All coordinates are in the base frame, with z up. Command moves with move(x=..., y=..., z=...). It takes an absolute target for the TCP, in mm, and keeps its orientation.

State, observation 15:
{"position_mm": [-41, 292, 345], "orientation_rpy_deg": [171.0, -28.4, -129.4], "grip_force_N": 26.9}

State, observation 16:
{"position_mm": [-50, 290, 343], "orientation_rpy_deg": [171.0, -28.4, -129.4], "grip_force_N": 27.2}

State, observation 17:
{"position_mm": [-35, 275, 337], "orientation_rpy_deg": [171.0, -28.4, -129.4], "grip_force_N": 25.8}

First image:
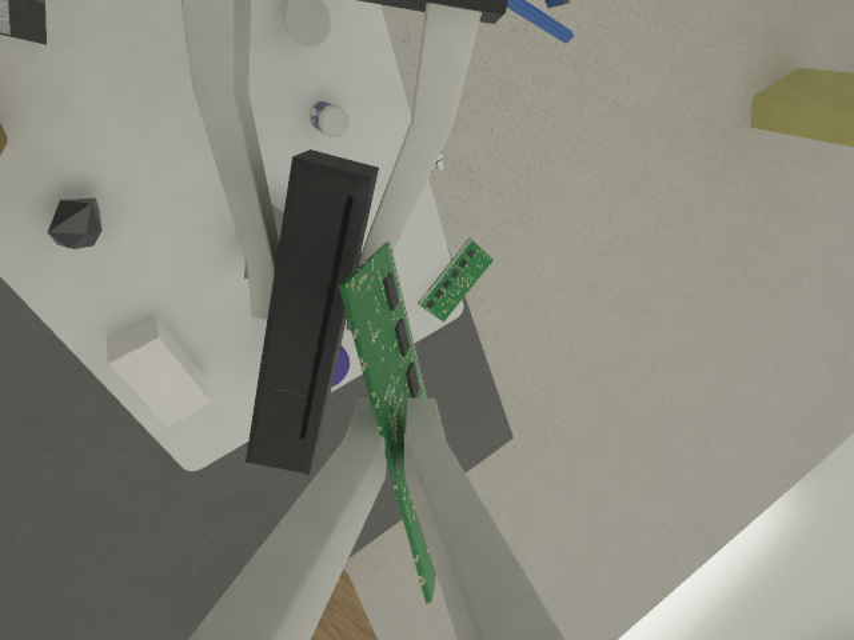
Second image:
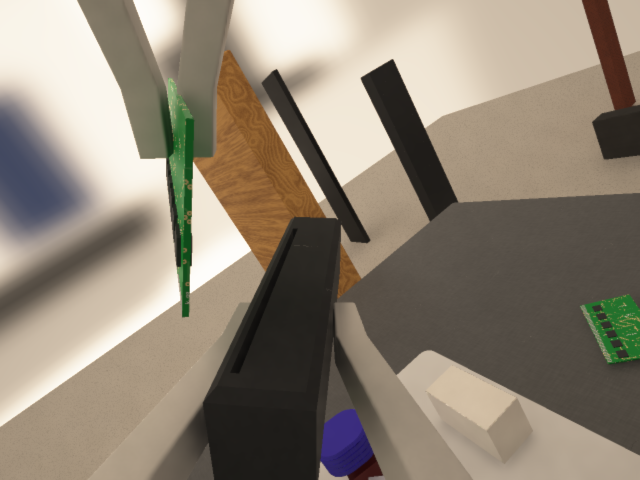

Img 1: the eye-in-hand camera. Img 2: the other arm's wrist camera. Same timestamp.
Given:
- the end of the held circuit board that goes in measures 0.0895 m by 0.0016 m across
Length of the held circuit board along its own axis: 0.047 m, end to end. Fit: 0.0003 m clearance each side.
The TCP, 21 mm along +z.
move(x=-35, y=275, z=358)
